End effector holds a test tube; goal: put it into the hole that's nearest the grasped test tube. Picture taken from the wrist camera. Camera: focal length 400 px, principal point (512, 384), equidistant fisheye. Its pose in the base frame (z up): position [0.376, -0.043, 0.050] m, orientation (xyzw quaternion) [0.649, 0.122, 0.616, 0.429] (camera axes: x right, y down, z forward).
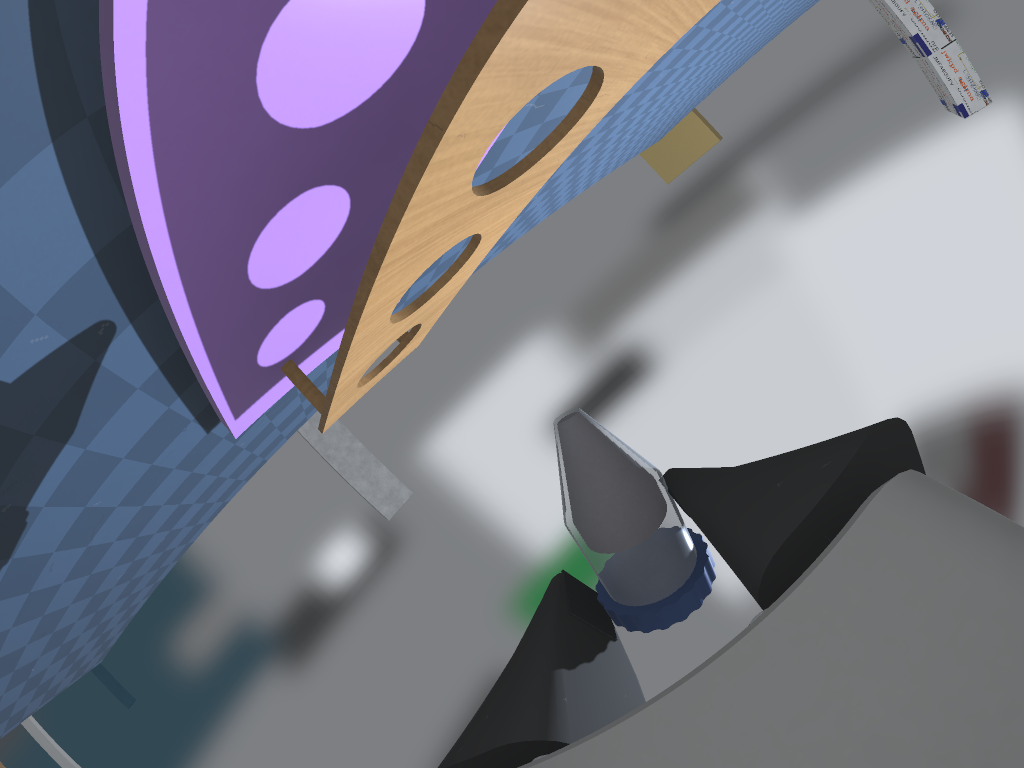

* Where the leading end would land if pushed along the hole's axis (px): (434, 280)
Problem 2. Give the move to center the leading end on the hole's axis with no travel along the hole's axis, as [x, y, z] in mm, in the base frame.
[0.9, 0.1, 0.0]
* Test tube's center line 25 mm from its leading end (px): (616, 504)
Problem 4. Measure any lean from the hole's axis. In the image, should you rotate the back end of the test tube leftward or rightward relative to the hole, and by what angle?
Rightward, 13.7°
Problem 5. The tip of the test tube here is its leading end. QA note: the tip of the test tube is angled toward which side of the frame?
Right
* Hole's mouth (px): (436, 279)
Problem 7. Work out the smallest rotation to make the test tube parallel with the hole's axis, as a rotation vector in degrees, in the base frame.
[-13, 5, 0]
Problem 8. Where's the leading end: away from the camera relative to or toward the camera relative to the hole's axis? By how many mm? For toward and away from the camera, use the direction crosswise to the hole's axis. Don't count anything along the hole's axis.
0.8 mm toward
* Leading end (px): (566, 415)
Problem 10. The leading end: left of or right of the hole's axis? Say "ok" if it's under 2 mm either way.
ok
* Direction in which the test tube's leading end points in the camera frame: [-0.50, -0.85, -0.14]
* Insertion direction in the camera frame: [-0.69, -0.71, -0.13]
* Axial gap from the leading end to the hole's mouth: 39.5 mm
